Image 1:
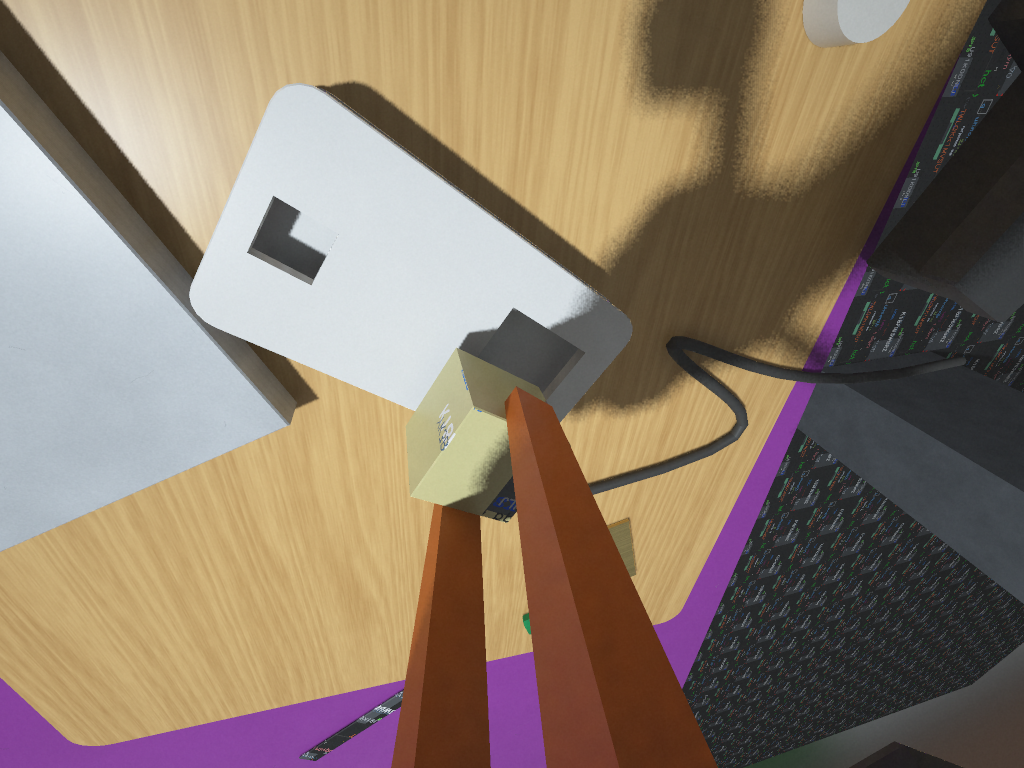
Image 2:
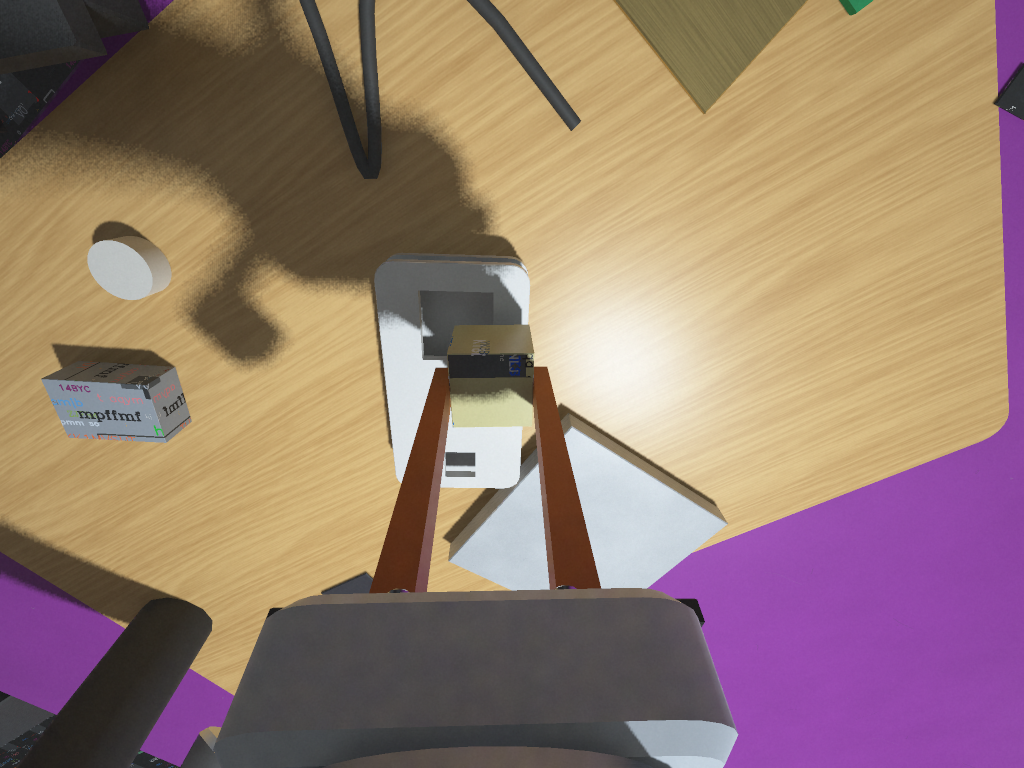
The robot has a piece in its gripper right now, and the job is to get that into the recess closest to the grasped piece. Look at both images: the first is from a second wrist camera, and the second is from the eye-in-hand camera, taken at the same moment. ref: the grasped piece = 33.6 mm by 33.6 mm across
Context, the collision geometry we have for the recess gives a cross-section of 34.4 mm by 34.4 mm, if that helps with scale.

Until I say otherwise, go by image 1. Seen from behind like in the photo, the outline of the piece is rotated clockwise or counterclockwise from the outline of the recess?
counterclockwise
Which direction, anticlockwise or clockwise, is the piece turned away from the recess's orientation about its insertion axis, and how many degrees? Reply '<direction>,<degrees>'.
anticlockwise,2
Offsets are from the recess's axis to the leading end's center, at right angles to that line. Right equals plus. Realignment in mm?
21.1 mm
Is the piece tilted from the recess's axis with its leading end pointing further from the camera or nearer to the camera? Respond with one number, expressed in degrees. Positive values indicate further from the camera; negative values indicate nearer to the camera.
0
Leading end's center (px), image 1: [473, 405]
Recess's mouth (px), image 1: [522, 368]
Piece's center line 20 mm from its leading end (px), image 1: [483, 442]
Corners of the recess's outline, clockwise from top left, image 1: [513, 307], [585, 352], [530, 420], [456, 385]
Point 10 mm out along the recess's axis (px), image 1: [530, 383]
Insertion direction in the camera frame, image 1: [-0.24, -0.52, 0.82]
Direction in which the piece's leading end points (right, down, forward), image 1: [-0.24, -0.52, 0.82]
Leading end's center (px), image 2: [493, 358]
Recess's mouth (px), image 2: [456, 327]
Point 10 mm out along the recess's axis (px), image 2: [454, 334]
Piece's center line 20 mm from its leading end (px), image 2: [492, 377]
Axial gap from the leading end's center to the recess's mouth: 8.9 mm
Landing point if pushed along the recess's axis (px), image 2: [493, 351]
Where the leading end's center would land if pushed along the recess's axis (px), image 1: [469, 391]
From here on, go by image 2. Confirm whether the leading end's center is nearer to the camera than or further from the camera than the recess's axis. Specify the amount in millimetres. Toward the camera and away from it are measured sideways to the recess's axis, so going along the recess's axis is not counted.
9.3 mm further
